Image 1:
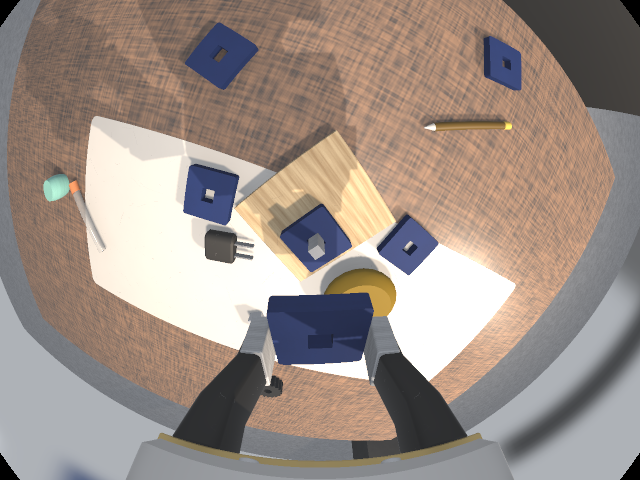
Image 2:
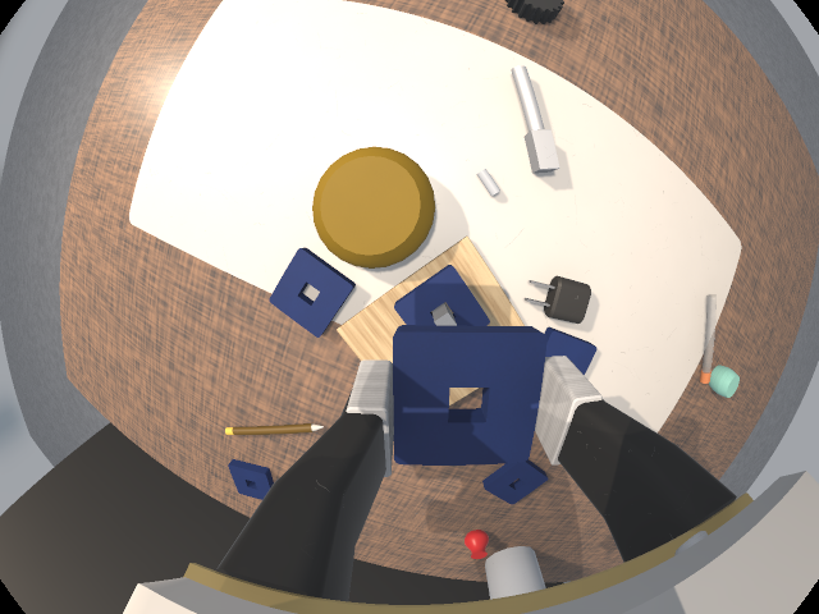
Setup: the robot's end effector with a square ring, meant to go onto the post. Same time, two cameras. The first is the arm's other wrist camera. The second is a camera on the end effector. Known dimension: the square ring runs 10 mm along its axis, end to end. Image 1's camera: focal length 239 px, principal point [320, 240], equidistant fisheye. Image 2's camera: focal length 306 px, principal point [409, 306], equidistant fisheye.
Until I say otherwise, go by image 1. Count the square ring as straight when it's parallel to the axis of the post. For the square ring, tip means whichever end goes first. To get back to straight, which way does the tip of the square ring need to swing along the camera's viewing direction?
Away from the camera
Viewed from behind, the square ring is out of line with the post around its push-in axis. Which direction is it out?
Clockwise
